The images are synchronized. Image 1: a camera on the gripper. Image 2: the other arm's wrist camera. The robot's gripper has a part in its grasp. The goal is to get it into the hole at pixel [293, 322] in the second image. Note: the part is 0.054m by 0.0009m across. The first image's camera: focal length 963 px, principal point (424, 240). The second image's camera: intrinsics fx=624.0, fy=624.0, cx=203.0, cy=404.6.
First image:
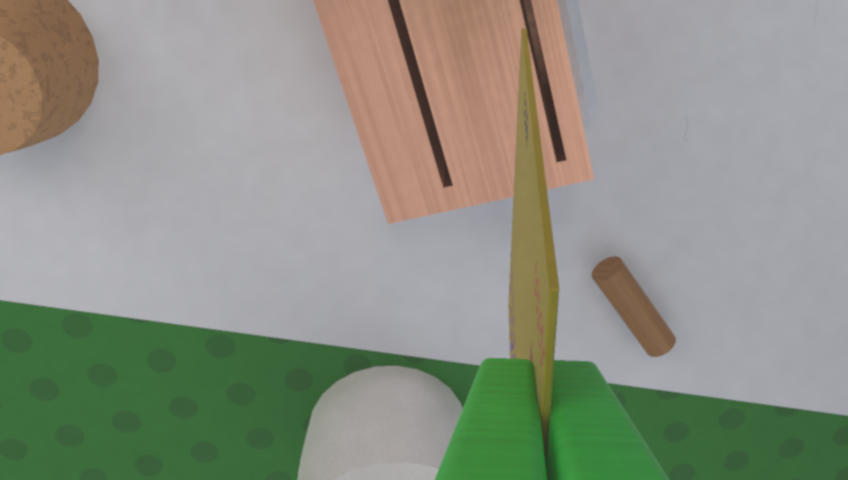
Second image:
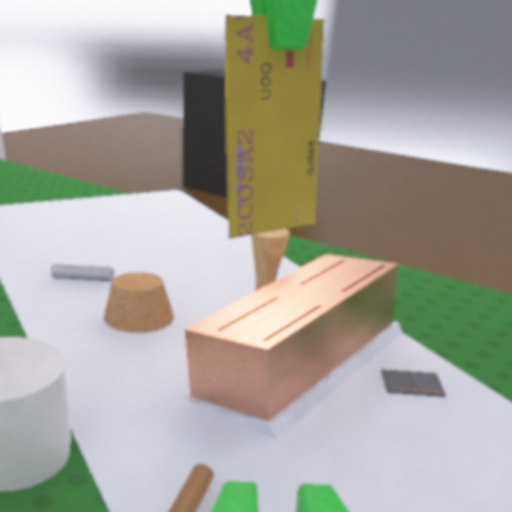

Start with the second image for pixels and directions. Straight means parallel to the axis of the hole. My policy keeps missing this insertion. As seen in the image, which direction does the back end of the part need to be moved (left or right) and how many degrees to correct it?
Left, 2 degrees

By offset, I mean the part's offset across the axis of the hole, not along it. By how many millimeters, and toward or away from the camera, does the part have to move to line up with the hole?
1.2 mm away from the camera.

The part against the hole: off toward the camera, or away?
toward the camera

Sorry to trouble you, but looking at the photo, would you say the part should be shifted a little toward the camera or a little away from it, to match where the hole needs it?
away

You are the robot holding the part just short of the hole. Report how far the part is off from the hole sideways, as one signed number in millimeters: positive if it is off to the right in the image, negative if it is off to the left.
-9.4 mm

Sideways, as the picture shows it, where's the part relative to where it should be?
Too far left

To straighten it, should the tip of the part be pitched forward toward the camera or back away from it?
The tip should be pitched back away from the camera.
